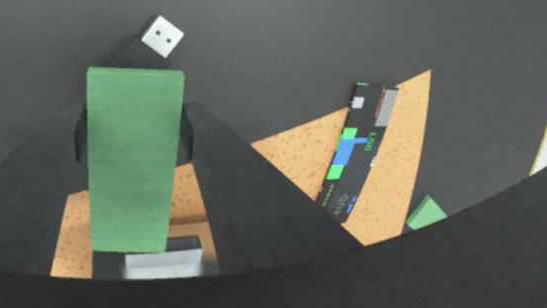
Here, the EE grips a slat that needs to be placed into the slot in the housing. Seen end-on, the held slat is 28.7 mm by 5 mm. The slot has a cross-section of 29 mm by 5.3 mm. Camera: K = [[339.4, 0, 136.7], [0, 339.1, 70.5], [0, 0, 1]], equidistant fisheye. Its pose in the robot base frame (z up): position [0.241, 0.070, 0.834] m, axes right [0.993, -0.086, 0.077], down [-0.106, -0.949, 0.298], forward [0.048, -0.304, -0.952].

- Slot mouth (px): (163, 245)
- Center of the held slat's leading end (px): (128, 247)
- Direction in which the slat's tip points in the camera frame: [-0.04, 0.96, 0.27]
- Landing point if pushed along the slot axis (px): (128, 261)
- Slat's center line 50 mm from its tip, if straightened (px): (125, 140)
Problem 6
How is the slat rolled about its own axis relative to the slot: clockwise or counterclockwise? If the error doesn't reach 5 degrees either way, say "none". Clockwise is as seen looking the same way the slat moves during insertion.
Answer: none
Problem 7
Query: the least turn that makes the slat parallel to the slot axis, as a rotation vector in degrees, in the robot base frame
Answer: [1, 0, 3]
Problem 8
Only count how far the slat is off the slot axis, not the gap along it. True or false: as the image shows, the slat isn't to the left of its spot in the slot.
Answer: False
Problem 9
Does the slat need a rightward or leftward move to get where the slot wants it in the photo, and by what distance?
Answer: Rightward, 14.5 mm
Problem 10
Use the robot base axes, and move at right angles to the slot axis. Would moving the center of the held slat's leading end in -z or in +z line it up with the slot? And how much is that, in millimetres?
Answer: -z, 8.1 mm
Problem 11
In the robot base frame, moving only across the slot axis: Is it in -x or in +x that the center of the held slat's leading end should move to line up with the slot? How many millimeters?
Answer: +x, 15.4 mm
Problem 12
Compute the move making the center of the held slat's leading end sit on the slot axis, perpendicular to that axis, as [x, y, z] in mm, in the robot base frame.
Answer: [15.4, -1.3, -8.1]
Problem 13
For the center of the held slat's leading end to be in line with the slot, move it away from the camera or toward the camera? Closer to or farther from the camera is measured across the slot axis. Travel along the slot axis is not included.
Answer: Away
